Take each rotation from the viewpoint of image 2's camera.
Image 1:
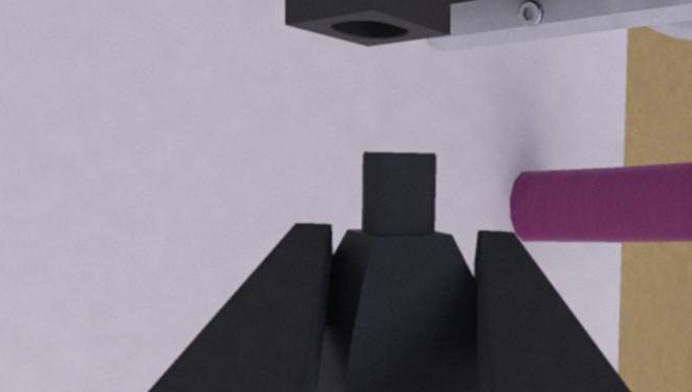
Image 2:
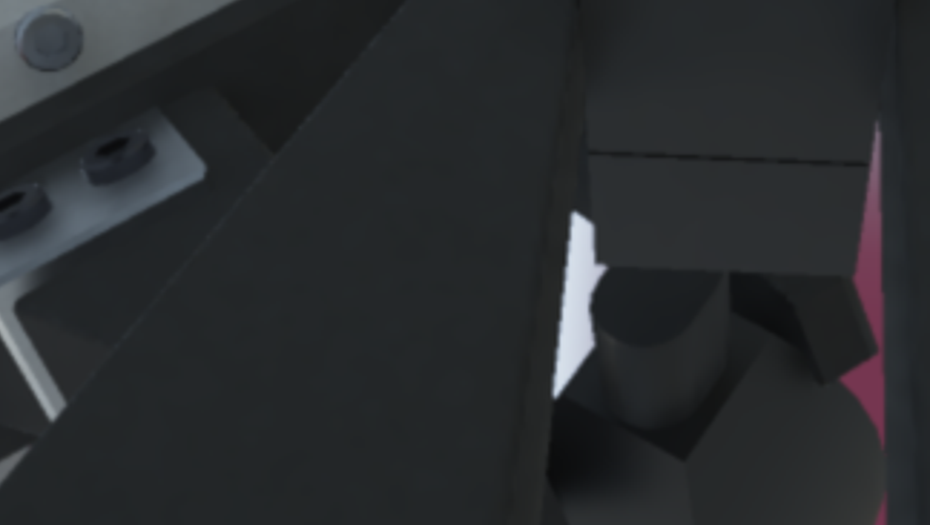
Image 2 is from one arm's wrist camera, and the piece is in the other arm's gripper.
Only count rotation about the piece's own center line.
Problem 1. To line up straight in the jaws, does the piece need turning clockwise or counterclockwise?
clockwise
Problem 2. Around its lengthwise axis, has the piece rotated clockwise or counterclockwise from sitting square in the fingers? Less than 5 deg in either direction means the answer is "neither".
counterclockwise
